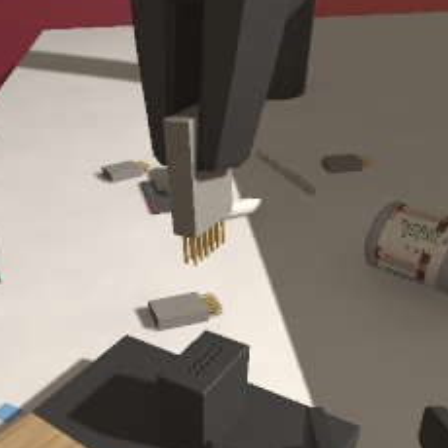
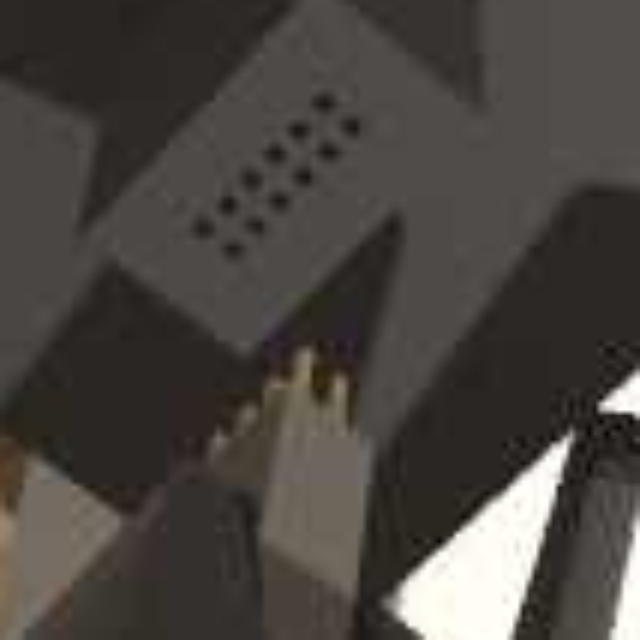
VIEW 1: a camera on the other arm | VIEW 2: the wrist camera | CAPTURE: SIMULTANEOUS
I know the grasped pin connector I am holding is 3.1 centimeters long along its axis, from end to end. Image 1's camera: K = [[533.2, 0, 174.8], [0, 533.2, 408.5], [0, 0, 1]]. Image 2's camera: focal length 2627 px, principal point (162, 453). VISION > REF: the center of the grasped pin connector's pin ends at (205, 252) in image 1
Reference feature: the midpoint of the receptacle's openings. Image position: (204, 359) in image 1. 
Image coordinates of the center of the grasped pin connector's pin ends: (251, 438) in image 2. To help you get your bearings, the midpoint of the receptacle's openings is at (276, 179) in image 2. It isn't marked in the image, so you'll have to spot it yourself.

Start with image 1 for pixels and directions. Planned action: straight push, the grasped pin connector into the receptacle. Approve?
Not yet. Tilt the grasped pin connector's rear end 3° to the right and 2° toward the viewer, pivoting on its tip. Then push it straight in.
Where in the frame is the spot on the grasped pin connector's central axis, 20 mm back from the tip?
(200, 166)
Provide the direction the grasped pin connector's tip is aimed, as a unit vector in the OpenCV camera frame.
[0.09, 0.75, 0.66]
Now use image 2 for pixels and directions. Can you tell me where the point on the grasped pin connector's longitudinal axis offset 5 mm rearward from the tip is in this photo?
(241, 482)
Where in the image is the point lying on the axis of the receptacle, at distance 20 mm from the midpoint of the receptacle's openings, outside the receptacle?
(262, 327)
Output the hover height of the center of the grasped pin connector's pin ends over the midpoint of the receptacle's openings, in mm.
32.6
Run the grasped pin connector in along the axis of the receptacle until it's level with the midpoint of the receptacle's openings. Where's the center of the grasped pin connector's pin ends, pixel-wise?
(275, 180)
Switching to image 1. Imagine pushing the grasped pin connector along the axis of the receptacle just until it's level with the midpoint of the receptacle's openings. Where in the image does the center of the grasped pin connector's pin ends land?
(204, 359)
